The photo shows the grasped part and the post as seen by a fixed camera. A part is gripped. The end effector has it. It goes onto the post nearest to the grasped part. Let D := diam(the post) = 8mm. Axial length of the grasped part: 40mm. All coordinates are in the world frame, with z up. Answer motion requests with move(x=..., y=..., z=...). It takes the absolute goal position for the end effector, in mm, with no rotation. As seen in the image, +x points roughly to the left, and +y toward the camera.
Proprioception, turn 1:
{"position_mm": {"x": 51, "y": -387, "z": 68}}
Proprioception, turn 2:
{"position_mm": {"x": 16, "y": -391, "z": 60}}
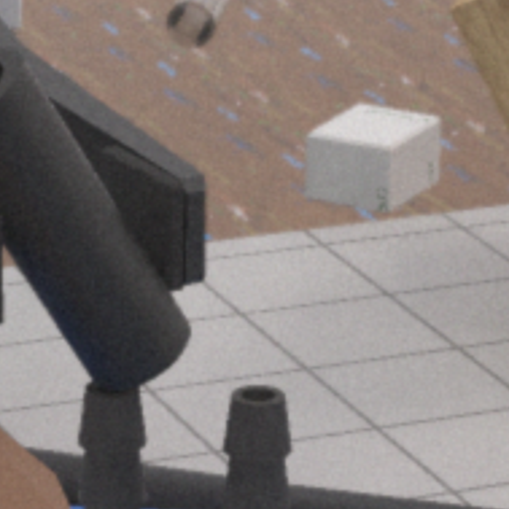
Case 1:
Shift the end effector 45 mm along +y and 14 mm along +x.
move(x=30, y=-346, z=60)

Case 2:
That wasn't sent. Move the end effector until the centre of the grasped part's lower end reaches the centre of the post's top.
move(x=19, y=-388, z=57)

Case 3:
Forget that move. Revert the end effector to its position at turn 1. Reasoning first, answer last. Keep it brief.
Now at {"x": 16, "y": -391, "z": 60}
Move by {"x": 35, "y": 4, "z": 8}
x: 16 + 35 = 51
y: -391 + 4 = -387
z: 60 + 8 = 68
Answer: move(x=51, y=-387, z=68)
